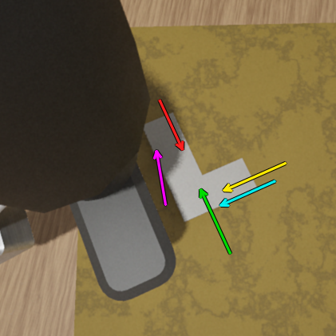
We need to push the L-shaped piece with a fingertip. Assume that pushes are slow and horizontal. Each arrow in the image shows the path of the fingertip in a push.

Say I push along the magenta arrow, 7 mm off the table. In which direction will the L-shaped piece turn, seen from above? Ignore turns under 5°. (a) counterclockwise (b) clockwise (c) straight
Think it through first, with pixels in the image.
The push goes from (165, 204) to (156, 151).
In the image, it goes mostly up.
The center of mass is at (192, 171).
The push's line passes left of the center of mass.
Pushing up, left of the center of mass, turns it clockwise.
Answer: b
